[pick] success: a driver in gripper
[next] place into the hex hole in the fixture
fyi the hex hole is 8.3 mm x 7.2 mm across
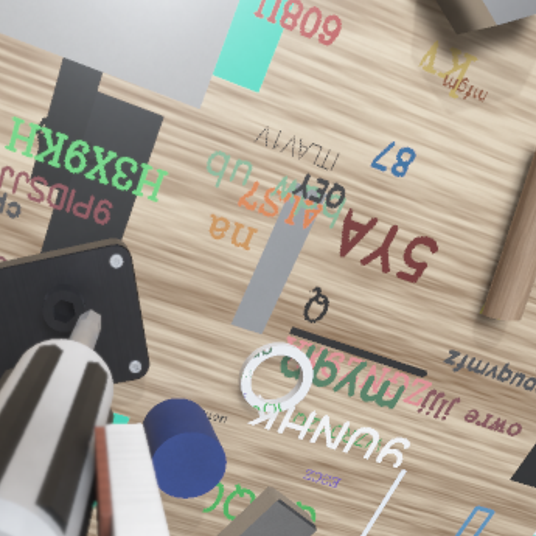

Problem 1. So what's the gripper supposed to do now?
Tilt the driver's tail end 10° right, pivoting on its tip. Roll it 10° counterclockwise, as seen from its tail end. Move the driver 8.7 mm left. Then slide it straight in.
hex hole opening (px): (63, 311)
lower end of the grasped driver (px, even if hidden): (91, 320)
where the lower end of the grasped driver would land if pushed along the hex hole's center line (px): (89, 310)
